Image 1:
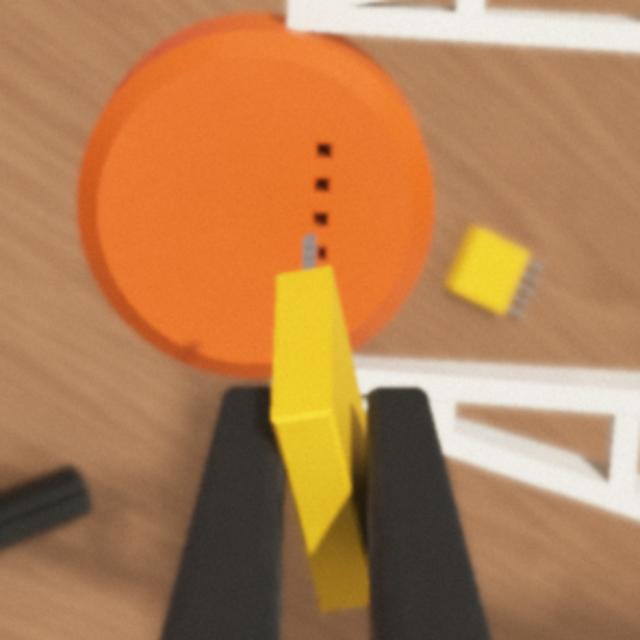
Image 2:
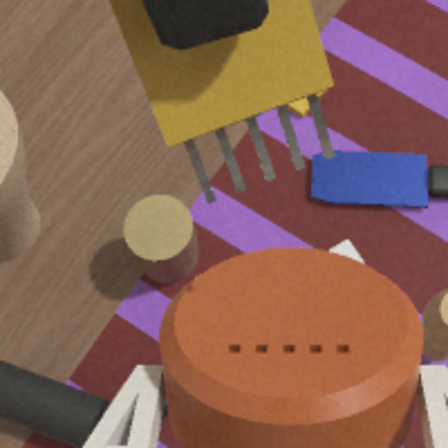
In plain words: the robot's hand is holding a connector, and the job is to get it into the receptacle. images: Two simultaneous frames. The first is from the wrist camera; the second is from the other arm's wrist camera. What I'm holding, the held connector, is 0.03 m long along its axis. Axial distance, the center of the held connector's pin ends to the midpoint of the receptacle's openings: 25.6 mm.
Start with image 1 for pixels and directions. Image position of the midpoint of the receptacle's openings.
[320, 220]
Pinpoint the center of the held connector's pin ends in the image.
[326, 308]
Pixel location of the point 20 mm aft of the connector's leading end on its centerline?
[326, 438]
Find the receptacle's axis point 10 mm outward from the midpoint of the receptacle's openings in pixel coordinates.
[321, 244]
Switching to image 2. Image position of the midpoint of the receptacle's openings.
[288, 347]
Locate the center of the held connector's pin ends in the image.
[270, 177]
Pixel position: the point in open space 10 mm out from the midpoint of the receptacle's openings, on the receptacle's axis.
[288, 286]
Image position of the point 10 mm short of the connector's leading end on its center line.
[244, 100]
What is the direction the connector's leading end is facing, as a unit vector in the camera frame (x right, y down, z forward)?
[0.27, 0.74, 0.62]
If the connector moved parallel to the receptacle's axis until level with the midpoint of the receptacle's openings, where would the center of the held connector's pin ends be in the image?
[273, 349]
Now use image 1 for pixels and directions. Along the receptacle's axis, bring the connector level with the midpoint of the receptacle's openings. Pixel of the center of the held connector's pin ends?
[323, 239]
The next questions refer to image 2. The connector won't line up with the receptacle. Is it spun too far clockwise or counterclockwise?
It's spun 14° too far counterclockwise.
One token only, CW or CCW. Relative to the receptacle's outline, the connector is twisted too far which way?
CCW
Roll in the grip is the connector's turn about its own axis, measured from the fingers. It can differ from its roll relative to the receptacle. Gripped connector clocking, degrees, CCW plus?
+11°
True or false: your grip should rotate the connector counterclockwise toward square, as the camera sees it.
False
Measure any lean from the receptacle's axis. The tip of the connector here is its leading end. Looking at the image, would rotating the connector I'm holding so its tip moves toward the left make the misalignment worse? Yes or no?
No
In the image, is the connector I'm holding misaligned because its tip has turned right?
Yes
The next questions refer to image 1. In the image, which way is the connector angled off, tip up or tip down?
Tip up
